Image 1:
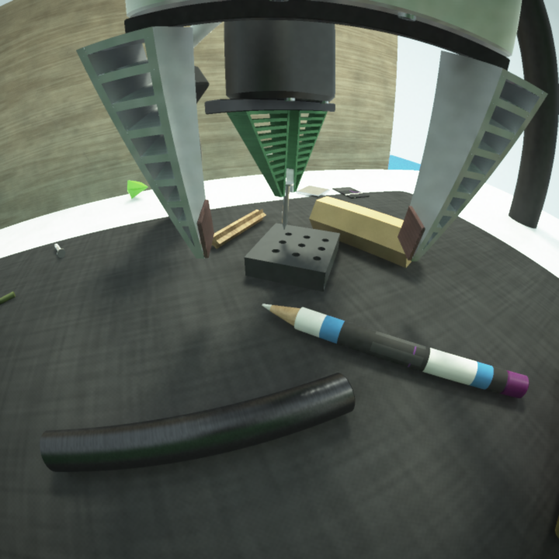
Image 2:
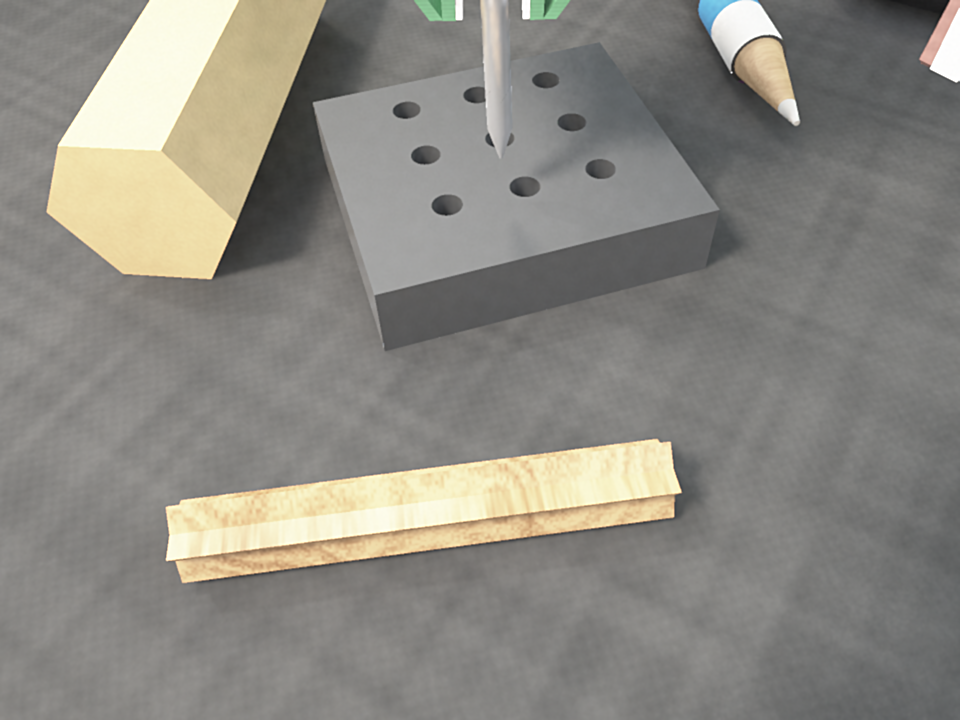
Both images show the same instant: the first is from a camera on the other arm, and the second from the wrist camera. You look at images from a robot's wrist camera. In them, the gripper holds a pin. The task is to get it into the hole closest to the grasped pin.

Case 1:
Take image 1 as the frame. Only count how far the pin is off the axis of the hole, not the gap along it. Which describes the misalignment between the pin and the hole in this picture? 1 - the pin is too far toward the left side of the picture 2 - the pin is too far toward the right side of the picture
2
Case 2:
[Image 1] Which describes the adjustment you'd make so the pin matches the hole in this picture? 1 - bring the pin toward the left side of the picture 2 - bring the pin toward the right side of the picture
1
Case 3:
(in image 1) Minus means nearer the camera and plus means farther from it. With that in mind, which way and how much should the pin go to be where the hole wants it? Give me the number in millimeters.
-3.8 mm
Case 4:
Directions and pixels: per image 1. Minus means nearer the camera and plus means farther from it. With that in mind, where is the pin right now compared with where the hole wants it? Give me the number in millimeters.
+3.8 mm
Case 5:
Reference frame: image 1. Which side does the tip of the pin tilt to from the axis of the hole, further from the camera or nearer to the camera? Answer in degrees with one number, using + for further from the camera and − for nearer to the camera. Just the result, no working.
0
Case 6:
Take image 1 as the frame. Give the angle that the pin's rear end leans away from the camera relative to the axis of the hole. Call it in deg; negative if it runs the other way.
0
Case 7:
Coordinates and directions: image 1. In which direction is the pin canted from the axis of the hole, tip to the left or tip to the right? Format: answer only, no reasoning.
Left
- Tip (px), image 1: (284, 229)
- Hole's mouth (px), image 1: (282, 242)
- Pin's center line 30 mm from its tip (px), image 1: (287, 183)
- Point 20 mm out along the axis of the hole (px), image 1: (283, 212)
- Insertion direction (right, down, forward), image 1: [-0.01, 0.84, 0.55]
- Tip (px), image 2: (501, 157)
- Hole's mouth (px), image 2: (524, 186)
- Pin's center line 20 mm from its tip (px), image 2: (495, 31)
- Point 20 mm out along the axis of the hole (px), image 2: (526, 73)
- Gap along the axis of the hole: 6.9 mm
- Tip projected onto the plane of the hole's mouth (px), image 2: (501, 193)
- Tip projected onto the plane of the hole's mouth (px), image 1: (284, 239)
